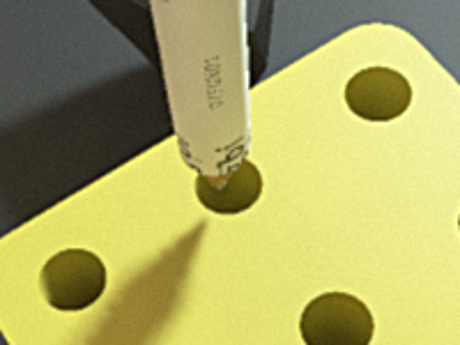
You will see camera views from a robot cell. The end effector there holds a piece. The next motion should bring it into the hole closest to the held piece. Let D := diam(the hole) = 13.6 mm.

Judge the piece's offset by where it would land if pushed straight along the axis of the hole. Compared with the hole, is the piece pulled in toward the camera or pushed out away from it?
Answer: Pulled in
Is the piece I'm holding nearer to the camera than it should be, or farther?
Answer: It's nearer than it should be.
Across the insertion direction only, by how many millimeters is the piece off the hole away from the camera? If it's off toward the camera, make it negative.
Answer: -3.0 mm
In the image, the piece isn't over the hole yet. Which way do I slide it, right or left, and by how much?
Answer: Right, 1.8 mm
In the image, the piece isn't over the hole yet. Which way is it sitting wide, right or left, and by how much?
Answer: Left, 1.8 mm
